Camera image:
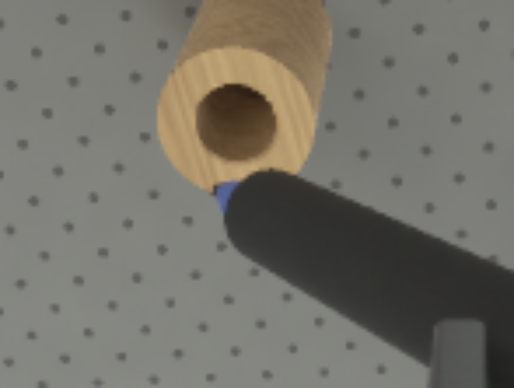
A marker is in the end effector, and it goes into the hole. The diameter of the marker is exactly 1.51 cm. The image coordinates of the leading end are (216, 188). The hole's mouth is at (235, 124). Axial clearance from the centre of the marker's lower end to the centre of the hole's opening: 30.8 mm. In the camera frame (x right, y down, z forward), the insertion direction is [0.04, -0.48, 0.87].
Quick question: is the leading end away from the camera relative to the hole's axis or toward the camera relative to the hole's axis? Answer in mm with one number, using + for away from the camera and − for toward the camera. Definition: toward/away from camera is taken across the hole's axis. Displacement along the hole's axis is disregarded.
0.0
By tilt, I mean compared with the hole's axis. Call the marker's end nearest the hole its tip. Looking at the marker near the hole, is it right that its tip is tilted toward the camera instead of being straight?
No
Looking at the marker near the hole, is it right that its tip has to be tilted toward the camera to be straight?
Yes
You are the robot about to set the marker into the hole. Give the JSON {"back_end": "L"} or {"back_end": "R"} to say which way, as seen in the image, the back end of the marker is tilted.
{"back_end": "R"}
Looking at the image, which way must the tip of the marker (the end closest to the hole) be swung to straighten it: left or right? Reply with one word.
right
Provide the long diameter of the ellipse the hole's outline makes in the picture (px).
83 px
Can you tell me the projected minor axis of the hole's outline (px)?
76 px
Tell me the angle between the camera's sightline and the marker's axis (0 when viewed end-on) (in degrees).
22.1°
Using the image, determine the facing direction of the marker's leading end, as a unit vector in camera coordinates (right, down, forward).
[-0.42, -0.27, 0.87]
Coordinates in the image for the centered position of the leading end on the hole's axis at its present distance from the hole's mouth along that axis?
(215, 187)
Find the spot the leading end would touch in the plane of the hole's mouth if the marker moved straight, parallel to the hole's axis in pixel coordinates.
(236, 124)
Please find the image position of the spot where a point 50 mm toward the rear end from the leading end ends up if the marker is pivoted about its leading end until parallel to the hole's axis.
(172, 324)
